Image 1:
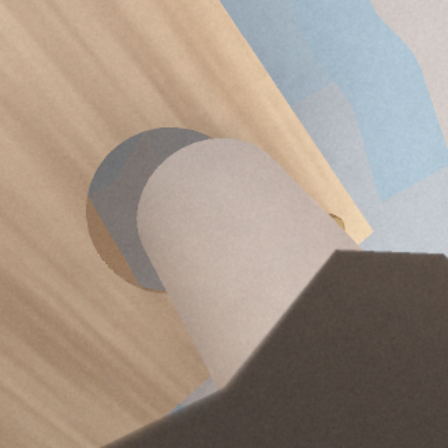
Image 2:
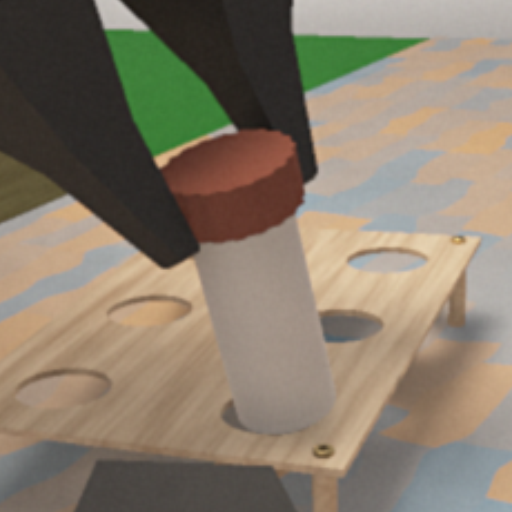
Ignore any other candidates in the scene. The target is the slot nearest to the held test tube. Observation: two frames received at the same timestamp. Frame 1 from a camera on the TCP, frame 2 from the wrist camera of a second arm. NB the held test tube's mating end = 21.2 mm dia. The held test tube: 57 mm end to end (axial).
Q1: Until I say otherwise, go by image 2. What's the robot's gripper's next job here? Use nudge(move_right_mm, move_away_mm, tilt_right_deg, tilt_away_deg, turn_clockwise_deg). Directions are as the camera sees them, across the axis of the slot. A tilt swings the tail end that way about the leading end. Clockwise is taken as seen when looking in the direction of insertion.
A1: nudge(-3.1, 3.7, 10, 10, 0)
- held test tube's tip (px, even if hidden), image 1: (215, 212)
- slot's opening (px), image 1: (175, 214)
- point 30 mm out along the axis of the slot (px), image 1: (244, 276)
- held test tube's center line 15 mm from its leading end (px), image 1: (254, 265)
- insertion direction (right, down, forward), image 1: [-0.46, -0.35, 0.82]
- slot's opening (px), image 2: (272, 410)
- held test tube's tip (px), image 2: (287, 407)
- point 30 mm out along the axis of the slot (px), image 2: (267, 278)
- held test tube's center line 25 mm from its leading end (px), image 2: (262, 307)
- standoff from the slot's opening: 2 mm
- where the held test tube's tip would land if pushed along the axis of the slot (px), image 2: (287, 417)
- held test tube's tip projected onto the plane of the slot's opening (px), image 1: (210, 208)
